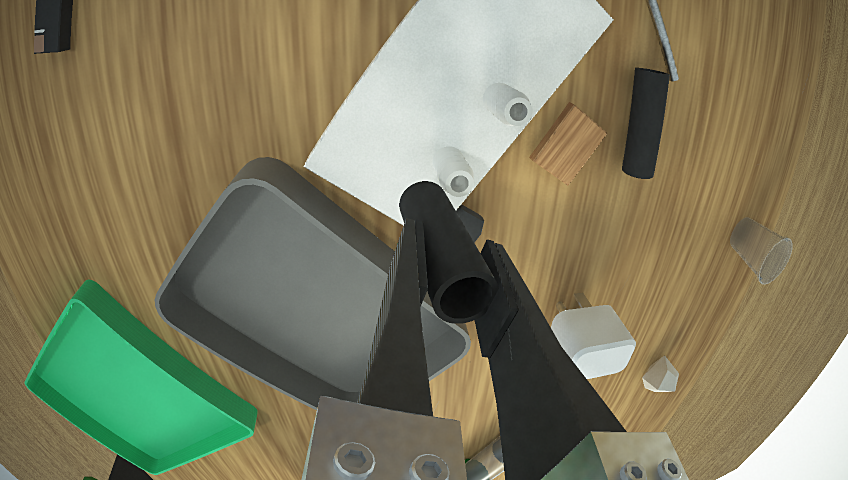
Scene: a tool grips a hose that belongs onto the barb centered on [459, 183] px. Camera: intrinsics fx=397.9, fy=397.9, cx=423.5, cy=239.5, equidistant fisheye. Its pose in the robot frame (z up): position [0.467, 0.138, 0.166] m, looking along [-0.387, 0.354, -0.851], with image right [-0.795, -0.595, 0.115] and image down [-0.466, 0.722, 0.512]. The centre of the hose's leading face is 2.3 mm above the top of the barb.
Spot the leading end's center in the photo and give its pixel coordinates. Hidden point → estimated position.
[423, 202]

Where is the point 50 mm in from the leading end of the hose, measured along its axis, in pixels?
[465, 297]

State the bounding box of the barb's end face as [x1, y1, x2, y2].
[445, 170, 473, 196]

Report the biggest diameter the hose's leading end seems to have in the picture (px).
48 px

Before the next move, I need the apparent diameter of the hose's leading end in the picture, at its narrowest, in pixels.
42 px

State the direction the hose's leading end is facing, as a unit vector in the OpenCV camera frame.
[-0.21, -0.53, 0.82]

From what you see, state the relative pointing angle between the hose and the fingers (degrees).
11°

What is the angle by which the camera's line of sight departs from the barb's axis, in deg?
26°

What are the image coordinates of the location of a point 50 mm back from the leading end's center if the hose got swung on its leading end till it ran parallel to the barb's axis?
[446, 294]

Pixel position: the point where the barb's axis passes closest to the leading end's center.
[460, 186]

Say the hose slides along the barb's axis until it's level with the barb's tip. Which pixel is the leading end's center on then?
[422, 200]

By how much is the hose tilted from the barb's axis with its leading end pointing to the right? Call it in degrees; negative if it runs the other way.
-5

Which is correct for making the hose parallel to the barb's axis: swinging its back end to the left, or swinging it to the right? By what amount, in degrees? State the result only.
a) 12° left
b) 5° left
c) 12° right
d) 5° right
b

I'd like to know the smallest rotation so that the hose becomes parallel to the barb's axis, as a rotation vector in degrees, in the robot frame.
[-2, 6, 0]

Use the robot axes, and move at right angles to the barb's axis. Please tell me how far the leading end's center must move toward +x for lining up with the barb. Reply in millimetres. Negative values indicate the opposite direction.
-7.1

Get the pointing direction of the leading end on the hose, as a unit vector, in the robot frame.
[0.10, 0.03, -0.99]

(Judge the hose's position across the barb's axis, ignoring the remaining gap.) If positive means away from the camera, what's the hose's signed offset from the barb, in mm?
+0.8 mm

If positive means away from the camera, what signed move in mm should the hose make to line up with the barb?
-0.8 mm

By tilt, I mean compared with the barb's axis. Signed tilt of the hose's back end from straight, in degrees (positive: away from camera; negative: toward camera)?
+4°

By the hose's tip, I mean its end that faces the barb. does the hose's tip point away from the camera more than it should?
no

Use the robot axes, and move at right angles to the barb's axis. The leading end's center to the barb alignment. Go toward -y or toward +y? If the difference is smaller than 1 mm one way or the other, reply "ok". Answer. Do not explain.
-y
